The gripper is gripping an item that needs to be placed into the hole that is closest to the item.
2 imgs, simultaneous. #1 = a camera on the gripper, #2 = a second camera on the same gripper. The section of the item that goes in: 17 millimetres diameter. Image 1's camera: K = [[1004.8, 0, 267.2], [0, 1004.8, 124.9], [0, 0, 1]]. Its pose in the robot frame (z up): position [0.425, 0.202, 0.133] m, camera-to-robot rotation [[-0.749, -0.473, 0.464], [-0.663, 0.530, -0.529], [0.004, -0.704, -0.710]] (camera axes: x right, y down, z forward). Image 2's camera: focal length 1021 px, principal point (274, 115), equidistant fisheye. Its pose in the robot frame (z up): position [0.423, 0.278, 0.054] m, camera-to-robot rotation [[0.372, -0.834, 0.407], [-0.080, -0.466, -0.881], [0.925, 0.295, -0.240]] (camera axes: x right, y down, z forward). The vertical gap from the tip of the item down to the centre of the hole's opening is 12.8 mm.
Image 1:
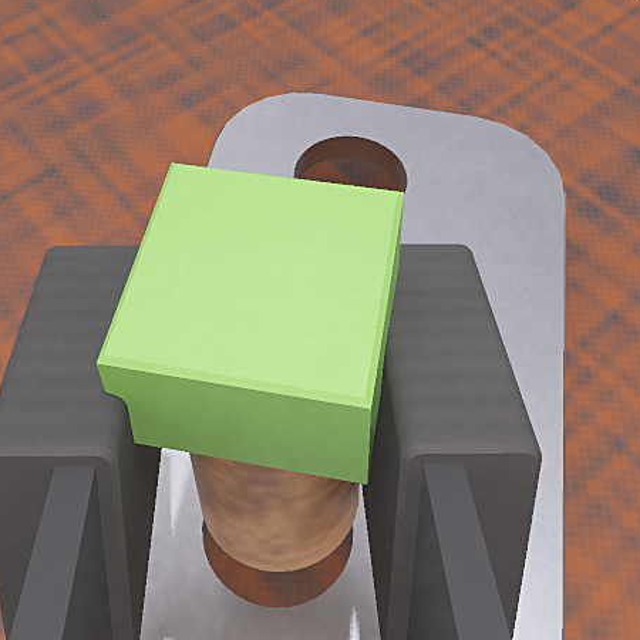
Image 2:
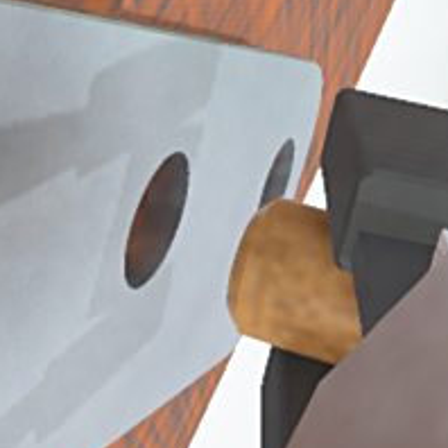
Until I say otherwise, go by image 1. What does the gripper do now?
Swing the item's back end 3 degrees right, pivoting on its tip. Shift the item 2.1 mm to the far side. Then slide it straight in.
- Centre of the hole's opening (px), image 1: (277, 528)
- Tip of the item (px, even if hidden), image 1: (280, 498)
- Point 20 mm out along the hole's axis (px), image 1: (279, 448)
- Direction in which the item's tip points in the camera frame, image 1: [0.05, 0.70, 0.71]
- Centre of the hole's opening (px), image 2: (158, 220)
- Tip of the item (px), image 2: (247, 261)
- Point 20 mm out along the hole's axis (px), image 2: (310, 275)
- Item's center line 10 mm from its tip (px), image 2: (328, 285)
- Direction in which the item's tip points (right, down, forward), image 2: [-0.93, -0.25, 0.25]
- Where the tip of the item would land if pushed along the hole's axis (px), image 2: (150, 226)
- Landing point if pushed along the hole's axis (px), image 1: (278, 546)
